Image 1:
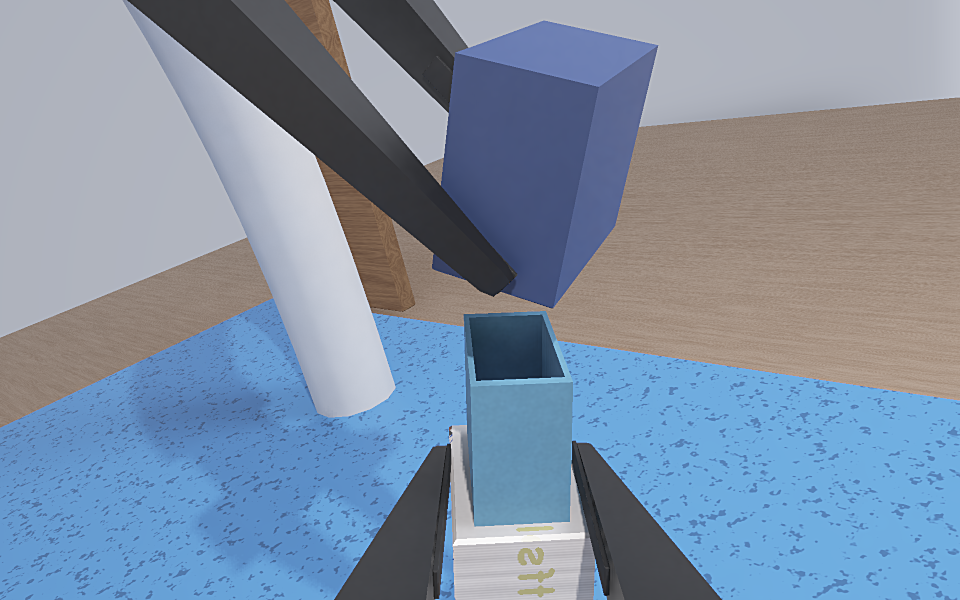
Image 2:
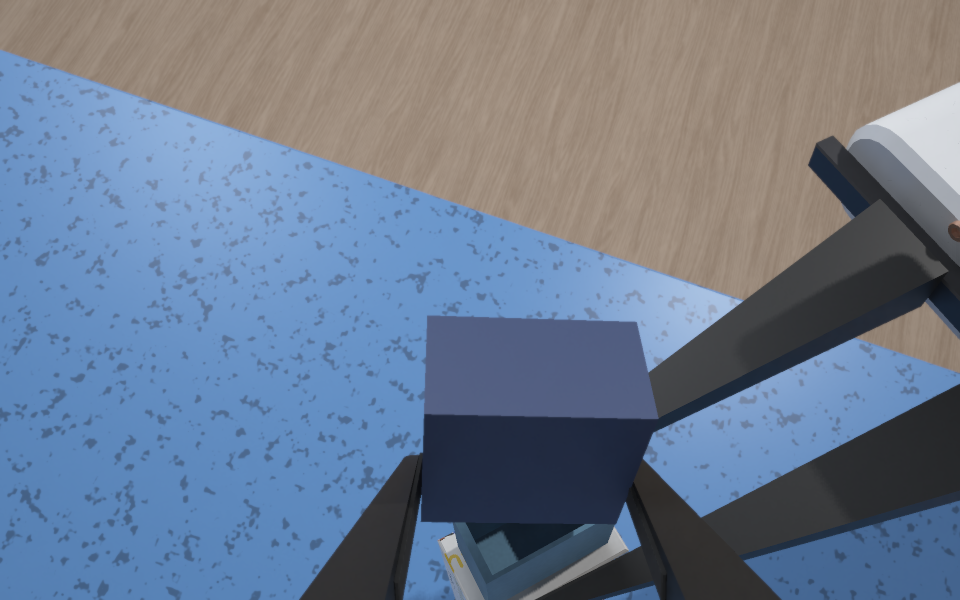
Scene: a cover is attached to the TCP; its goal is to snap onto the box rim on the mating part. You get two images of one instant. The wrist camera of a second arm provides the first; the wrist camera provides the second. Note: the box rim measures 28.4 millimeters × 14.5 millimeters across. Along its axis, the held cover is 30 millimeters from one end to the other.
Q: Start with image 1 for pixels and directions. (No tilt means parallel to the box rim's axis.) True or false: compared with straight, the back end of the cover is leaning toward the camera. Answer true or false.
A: true
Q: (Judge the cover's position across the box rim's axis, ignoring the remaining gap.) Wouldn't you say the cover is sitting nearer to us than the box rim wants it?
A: No
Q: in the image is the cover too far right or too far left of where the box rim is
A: too far right
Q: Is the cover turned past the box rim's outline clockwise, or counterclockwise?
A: clockwise
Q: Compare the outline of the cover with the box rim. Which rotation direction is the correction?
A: Counterclockwise
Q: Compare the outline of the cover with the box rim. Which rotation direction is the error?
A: Clockwise
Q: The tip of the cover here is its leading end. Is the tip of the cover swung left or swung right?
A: It's swung left.
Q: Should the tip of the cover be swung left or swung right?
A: It should be swung right.
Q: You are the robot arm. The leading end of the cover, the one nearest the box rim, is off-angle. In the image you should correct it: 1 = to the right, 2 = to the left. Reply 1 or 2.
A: 1
